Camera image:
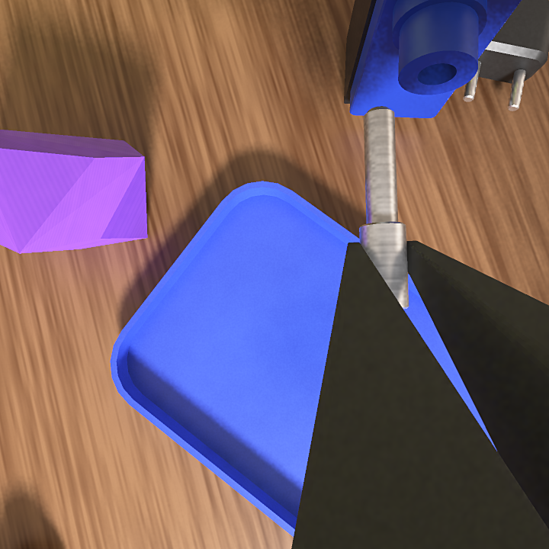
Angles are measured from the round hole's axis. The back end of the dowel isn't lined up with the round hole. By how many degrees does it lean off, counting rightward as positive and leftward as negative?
+3.3°
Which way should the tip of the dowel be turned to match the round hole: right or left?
Right
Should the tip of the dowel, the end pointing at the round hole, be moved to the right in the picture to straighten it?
Yes
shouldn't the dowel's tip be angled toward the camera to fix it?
no
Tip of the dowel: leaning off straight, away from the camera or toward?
Toward
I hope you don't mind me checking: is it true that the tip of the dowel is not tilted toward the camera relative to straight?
No
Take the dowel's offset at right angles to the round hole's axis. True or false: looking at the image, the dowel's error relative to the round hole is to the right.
False
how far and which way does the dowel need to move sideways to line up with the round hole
15 mm right
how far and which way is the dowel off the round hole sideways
15 mm left
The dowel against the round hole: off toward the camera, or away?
toward the camera
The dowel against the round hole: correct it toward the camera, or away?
away
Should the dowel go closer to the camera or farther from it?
Farther
